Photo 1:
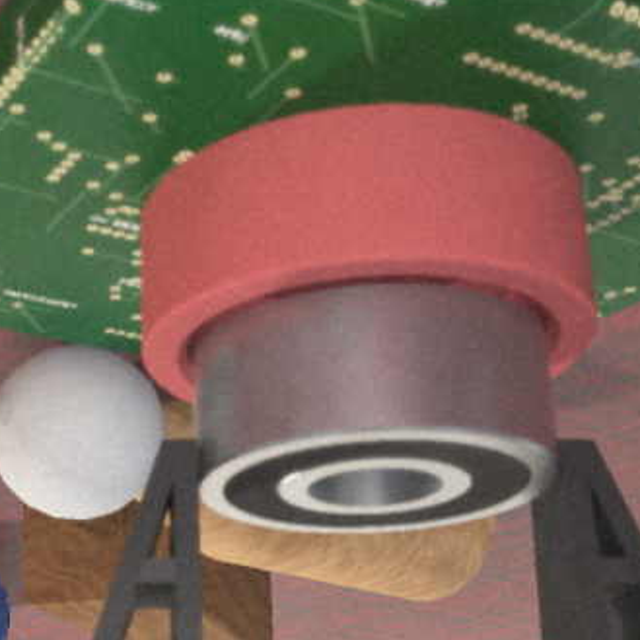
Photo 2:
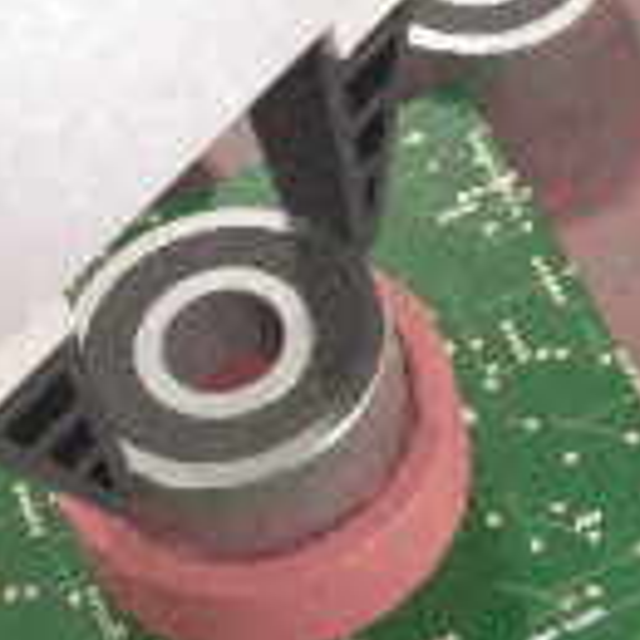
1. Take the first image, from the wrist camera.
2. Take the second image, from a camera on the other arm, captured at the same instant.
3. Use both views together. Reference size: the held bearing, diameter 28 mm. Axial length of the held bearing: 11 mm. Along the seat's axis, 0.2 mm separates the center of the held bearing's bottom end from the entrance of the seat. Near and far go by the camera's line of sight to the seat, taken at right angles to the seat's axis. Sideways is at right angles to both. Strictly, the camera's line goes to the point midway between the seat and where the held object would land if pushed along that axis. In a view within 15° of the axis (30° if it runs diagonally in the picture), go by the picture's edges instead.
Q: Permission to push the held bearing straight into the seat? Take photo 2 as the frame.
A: Yes. It's lined up and straight, so guide it straight in.

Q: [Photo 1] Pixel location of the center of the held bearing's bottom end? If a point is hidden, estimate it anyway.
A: [366, 357]

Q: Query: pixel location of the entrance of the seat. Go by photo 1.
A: [364, 355]

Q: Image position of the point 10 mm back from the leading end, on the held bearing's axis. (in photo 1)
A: [373, 475]

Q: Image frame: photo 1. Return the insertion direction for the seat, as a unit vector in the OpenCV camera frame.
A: [-0.01, -0.95, 0.32]

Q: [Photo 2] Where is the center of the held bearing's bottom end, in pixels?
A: [248, 409]

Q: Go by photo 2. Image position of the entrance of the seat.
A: [249, 409]

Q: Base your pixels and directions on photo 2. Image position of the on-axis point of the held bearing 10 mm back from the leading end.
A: [225, 347]

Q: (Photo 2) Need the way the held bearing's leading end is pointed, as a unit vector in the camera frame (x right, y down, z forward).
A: [0.04, 0.56, 0.83]

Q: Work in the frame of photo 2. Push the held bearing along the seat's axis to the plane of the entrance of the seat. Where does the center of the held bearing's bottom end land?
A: [249, 410]

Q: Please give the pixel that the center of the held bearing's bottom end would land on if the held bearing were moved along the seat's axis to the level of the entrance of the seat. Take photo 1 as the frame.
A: [365, 354]
